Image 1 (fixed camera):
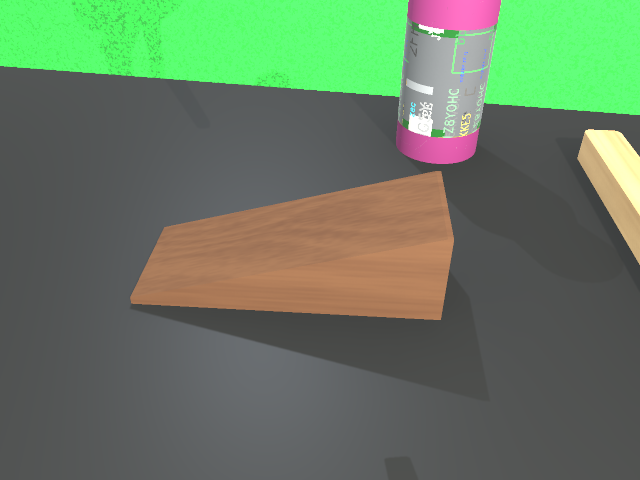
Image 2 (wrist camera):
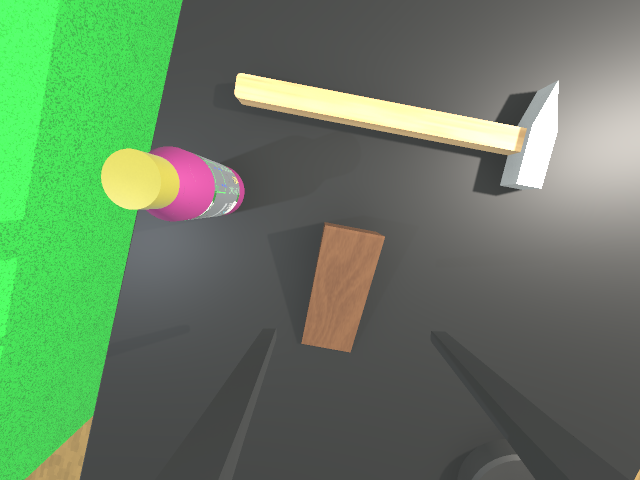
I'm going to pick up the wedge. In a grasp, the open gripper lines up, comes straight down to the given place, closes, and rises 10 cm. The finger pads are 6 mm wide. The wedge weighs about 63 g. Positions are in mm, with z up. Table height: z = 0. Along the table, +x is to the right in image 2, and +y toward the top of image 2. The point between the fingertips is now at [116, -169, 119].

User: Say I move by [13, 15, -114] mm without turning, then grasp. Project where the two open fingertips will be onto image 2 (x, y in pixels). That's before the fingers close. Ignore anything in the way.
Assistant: [310, 256] and [395, 258]

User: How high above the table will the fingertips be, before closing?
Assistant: 4 mm

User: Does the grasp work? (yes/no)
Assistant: yes

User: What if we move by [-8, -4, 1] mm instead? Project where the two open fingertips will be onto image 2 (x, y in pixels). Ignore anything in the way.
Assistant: [260, 342] and [414, 345]

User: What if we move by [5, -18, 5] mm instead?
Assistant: [286, 373] and [443, 376]

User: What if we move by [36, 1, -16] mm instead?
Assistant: [347, 317] and [486, 319]

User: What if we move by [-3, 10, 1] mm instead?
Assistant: [269, 313] and [426, 315]

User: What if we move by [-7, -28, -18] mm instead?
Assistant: [270, 365] and [403, 367]

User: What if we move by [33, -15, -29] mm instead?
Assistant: [339, 334] and [465, 336]

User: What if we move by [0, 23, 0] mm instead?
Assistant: [275, 286] and [433, 288]

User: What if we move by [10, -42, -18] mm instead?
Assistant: [300, 387] and [431, 389]
